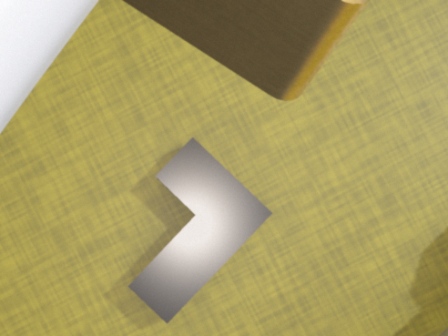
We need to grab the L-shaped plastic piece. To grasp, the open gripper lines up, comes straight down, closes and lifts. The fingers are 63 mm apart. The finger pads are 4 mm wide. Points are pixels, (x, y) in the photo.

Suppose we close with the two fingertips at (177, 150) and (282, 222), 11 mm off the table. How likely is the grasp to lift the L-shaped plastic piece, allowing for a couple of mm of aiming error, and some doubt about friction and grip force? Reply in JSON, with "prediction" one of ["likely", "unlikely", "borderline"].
{"prediction": "borderline"}
